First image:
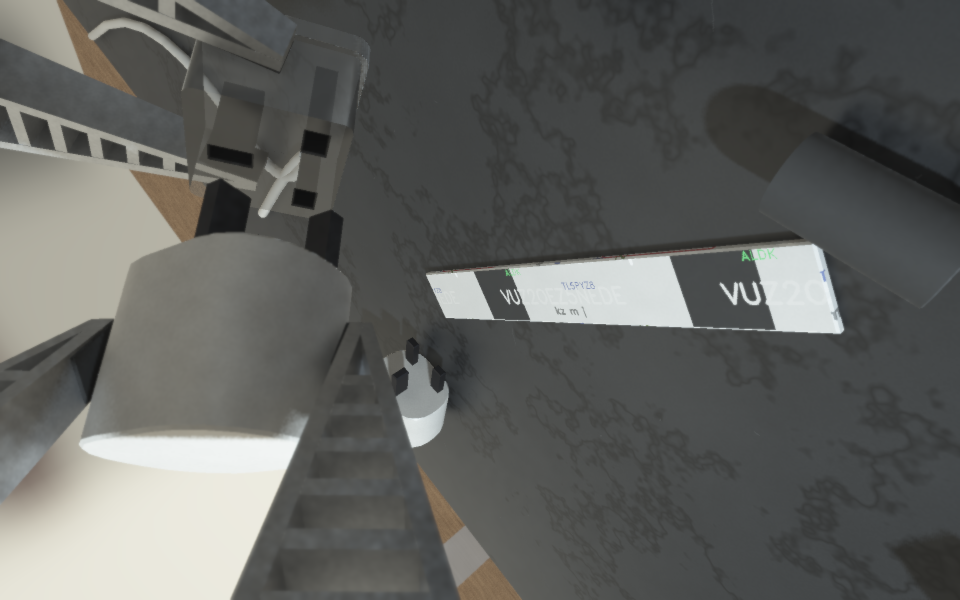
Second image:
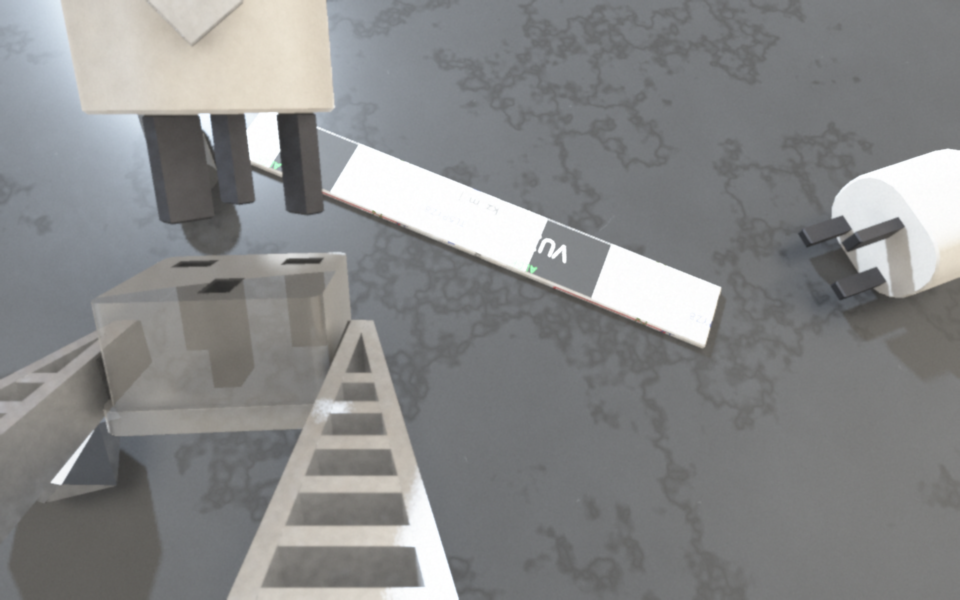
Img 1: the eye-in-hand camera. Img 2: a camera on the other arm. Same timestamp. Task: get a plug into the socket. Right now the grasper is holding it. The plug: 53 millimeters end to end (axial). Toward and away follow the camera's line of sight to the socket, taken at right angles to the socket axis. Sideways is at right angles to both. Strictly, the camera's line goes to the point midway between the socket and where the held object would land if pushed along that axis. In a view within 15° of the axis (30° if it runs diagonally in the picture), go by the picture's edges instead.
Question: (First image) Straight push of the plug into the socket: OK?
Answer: Not yet. Turn the plug 41° counterclockwise, as seen from its rear end. Then push it straight in.
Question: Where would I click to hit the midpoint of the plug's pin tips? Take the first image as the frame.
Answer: (257,207)
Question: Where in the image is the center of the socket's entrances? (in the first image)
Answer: (266,164)
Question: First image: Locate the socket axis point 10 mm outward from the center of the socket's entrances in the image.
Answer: (259,201)
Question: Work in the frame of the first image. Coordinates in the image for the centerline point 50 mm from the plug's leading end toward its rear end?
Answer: (213,439)
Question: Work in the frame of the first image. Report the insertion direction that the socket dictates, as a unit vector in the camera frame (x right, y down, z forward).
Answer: [0.01, -0.90, 0.43]
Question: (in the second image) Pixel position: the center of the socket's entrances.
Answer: (234,274)
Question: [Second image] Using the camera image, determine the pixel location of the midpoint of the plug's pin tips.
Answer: (226,214)
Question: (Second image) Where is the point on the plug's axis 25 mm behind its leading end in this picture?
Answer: (207,72)
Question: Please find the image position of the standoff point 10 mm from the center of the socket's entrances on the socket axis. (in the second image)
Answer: (227,223)
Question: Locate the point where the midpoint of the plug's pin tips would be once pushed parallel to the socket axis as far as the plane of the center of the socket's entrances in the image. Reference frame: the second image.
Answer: (234,274)
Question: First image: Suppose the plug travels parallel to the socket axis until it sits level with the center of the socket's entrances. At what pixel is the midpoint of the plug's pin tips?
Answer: (266,164)
